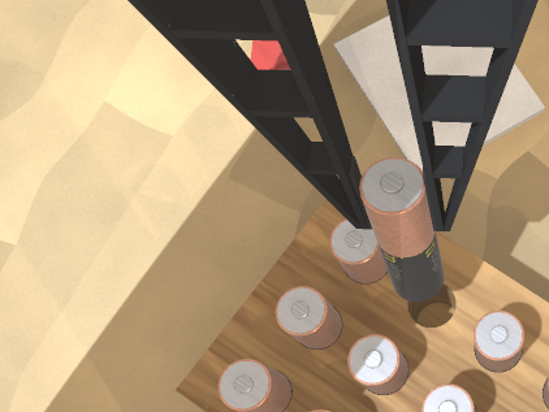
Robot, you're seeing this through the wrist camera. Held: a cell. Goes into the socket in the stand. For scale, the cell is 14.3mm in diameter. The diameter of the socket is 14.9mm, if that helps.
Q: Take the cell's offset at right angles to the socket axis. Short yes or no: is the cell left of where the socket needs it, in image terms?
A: Yes
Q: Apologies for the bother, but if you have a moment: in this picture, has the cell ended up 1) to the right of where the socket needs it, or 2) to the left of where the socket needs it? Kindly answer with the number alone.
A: 2
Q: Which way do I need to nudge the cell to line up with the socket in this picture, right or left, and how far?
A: Right, 1.5 mm
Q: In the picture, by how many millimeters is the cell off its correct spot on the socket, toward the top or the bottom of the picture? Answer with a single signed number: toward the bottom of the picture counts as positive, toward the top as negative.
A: -0.8 mm
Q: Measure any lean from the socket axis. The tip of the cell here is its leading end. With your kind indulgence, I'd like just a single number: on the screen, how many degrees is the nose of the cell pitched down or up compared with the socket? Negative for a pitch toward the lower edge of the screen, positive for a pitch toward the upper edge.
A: -8°
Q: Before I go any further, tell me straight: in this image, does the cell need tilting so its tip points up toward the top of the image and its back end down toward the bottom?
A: Yes
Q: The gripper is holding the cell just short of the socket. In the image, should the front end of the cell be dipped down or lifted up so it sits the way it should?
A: up
